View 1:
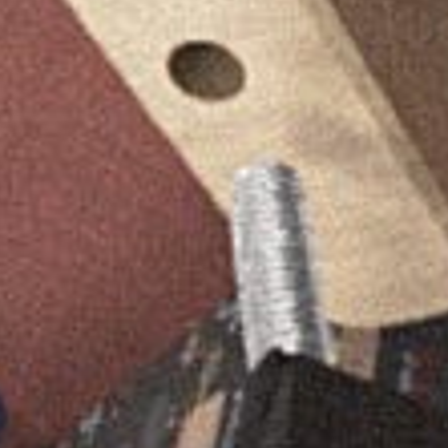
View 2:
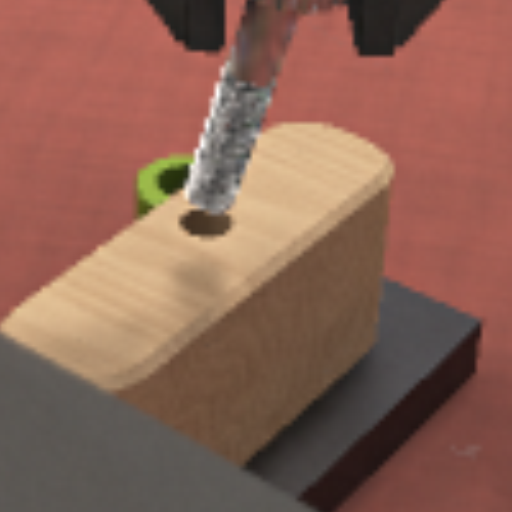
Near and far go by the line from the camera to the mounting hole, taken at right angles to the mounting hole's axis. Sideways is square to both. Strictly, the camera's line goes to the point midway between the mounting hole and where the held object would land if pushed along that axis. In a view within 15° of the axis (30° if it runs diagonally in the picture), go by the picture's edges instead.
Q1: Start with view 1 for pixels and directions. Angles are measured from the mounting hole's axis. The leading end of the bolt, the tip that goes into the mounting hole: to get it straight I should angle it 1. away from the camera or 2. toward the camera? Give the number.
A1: 2
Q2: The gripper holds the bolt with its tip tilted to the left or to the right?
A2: The tip is tilted to the left.
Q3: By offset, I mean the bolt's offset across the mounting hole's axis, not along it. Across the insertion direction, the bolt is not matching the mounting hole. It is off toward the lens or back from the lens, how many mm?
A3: Back from the lens, 1.8 mm.
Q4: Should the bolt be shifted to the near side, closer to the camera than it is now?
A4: Yes
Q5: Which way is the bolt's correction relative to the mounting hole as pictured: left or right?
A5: Left
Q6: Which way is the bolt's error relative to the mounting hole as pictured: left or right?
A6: Right
